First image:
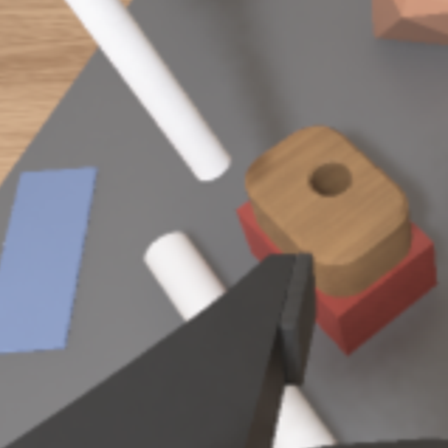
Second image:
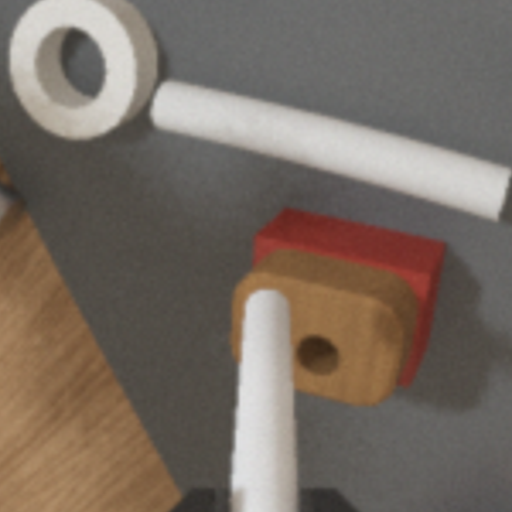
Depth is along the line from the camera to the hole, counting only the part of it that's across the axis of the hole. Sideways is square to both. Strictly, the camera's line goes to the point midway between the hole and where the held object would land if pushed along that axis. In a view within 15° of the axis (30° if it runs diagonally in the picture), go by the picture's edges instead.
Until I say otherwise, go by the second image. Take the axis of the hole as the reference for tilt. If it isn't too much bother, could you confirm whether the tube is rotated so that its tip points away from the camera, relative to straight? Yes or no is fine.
Yes
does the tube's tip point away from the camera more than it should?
yes
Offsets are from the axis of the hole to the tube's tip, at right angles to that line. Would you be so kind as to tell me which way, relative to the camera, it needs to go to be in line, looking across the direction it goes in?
Away from the camera
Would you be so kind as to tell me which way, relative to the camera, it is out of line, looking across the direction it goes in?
Toward the camera
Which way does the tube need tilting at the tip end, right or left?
Right
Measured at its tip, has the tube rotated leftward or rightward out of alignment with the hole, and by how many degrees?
Leftward, 15°
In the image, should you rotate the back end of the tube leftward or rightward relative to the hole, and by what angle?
Leftward, 15°
